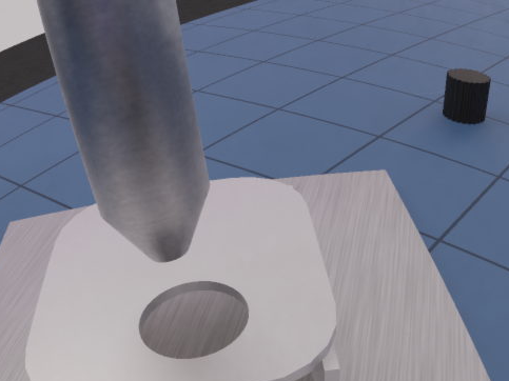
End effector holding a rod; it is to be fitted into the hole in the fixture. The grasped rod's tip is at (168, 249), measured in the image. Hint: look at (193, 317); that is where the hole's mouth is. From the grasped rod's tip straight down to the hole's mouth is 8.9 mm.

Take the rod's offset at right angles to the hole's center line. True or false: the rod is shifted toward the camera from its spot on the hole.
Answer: False
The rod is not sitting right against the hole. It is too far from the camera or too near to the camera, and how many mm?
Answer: Too far from the camera, by 13.1 mm.
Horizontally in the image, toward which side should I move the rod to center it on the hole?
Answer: The right.
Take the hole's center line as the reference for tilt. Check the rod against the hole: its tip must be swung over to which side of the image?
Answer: Left
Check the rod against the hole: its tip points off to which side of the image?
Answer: Right
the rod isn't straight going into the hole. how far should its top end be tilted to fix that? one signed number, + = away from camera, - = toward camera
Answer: -2°
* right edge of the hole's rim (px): (247, 304)
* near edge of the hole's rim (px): (202, 356)
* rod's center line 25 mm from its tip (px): (141, 145)
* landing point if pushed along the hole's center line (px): (176, 281)
